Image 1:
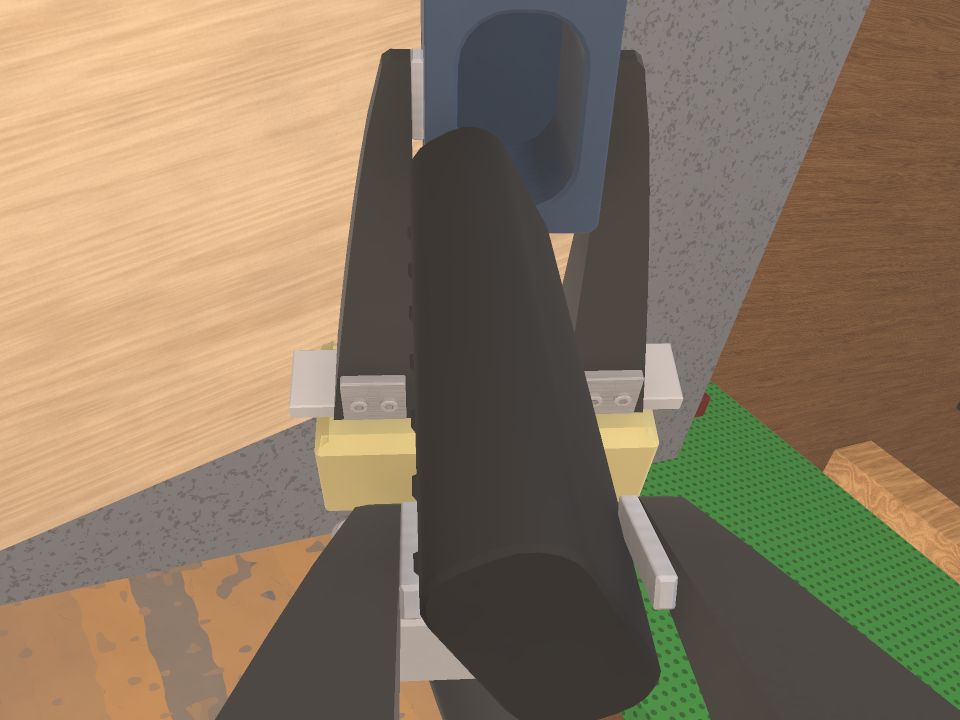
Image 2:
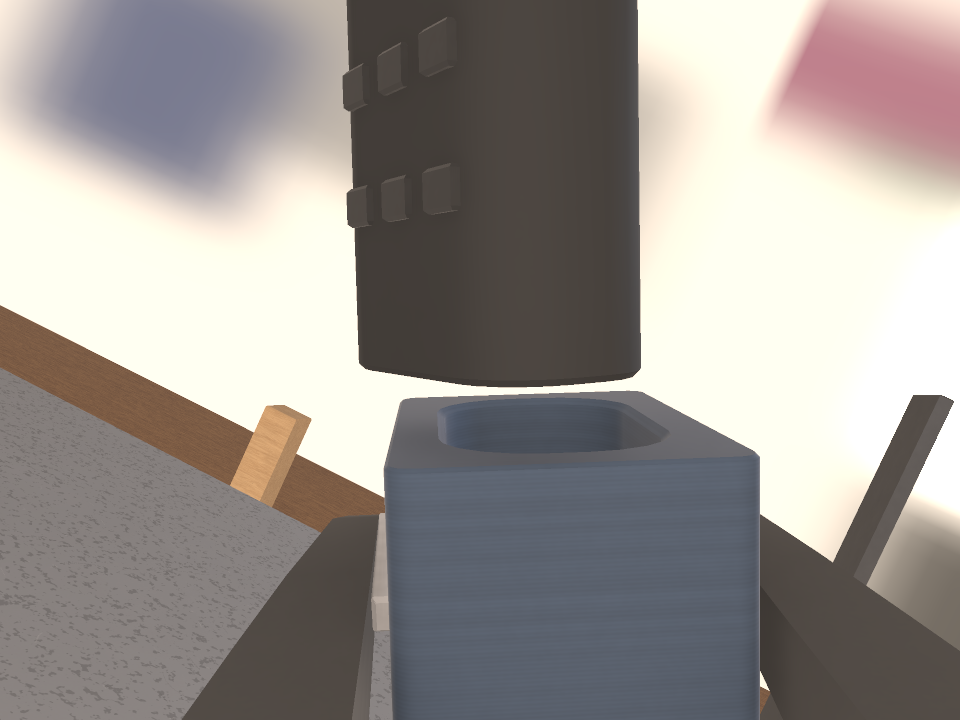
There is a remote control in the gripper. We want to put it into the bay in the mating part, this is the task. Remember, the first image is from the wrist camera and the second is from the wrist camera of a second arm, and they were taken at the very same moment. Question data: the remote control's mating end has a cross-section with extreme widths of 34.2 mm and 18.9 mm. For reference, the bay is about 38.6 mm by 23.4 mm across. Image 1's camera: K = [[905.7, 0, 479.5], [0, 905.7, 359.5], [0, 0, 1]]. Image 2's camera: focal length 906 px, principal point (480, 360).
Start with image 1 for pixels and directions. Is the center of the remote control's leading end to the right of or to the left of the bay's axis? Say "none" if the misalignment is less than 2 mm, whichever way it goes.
left
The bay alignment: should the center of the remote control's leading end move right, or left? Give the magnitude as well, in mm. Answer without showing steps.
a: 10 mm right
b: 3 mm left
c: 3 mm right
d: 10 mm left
a
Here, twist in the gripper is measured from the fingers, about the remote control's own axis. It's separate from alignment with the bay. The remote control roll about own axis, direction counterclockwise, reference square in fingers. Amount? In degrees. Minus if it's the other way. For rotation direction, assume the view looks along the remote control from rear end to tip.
28.1
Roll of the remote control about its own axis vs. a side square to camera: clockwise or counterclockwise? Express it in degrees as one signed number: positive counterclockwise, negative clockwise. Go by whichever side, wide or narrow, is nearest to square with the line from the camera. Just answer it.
18.9
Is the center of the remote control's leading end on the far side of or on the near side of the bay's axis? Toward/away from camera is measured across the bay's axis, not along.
far side
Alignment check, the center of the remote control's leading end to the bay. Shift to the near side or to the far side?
near side
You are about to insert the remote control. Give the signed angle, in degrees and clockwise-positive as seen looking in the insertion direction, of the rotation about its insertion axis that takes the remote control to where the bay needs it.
+28.1°
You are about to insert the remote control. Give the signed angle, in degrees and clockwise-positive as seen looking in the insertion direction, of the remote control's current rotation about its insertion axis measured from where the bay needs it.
-28.1°
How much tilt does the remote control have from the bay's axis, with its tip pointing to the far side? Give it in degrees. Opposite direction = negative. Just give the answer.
0.5
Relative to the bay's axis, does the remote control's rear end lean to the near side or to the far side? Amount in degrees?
near side, 0.5°
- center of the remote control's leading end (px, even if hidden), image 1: (481, 208)
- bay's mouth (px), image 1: (519, 118)
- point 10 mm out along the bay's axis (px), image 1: (525, 142)
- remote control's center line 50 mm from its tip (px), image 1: (506, 373)
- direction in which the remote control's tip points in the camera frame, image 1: [-0.07, -0.62, 0.78]
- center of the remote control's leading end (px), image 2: (488, 370)
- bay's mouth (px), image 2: (543, 420)
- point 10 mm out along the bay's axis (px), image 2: (541, 336)
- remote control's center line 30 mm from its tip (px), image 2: (482, 69)
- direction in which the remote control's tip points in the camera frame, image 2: [0.02, 1.00, 0.08]
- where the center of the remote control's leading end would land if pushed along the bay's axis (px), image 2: (490, 445)
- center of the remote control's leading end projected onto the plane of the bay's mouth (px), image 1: (478, 188)
